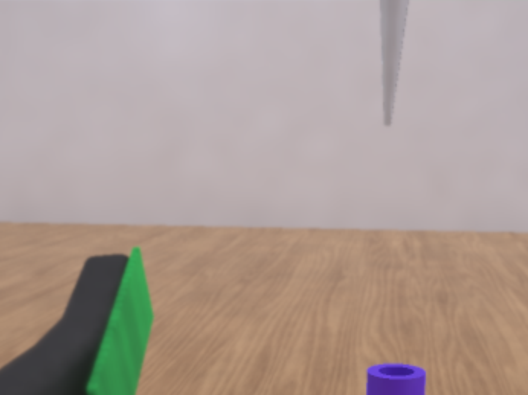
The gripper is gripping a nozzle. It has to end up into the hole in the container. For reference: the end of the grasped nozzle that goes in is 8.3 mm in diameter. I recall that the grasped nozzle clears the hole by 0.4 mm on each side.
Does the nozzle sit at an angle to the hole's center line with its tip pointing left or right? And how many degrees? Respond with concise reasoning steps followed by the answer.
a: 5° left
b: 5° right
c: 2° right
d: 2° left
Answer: Tip at [387, 125]
20 mm back along its center line: [392, 37]
If it were straight, that would be at [389, 37]
The difference has a component of 2.4 px right
At about 4.3 px/mm, that's 2.4 / 4.3 = 0.6 mm
Its top leans asin(0.6 / 20) = 2° that way, so its tip points left
So: d
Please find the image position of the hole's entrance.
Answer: [396, 371]
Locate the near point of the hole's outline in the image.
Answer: [396, 375]
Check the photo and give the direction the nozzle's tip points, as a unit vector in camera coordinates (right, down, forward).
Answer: [-0.04, 0.97, 0.25]
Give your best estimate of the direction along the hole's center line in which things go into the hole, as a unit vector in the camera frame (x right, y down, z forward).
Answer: [-0.01, 0.97, 0.23]
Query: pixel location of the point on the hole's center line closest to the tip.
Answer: [404, 125]
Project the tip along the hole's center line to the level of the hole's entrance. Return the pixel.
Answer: [380, 368]
